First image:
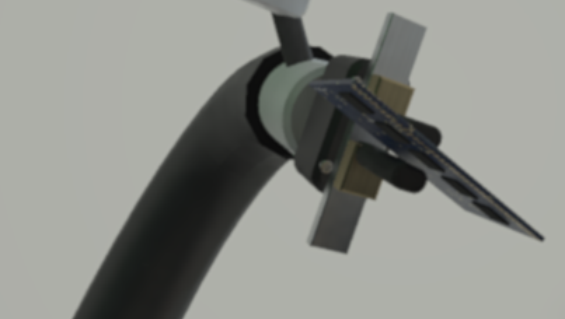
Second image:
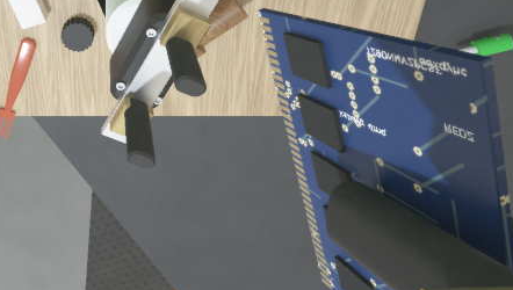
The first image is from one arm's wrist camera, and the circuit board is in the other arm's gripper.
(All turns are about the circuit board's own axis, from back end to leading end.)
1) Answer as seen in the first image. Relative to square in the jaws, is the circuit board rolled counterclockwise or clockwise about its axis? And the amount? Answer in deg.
clockwise, 20°
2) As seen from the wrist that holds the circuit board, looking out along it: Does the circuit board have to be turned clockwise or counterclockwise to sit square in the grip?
clockwise
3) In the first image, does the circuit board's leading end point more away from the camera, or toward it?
toward
